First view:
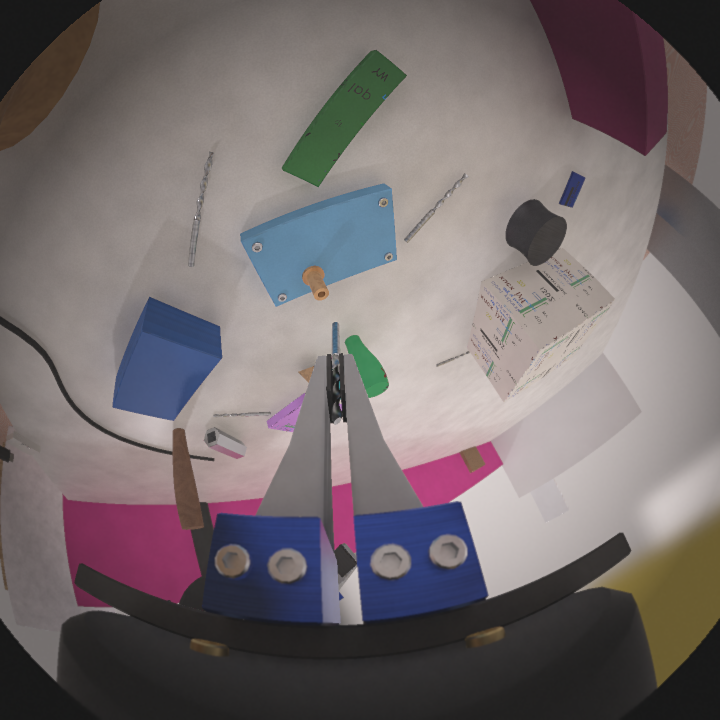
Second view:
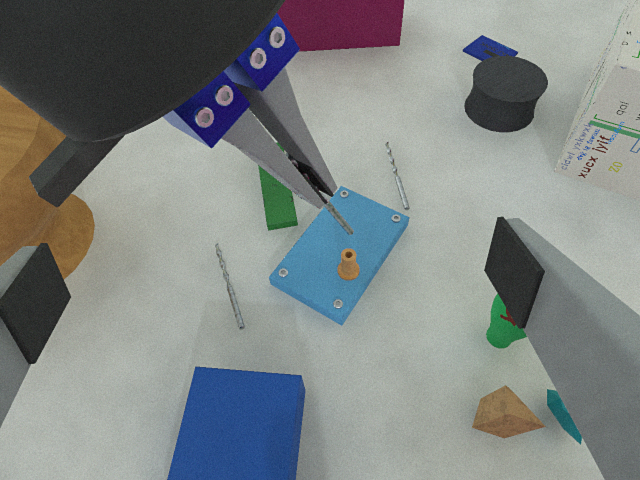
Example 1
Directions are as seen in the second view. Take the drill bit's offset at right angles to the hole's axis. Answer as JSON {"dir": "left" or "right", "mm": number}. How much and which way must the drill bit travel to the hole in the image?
{"dir": "left", "mm": 0.9}
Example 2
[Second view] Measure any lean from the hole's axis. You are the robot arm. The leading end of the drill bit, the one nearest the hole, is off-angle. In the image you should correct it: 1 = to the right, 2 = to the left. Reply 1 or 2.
2
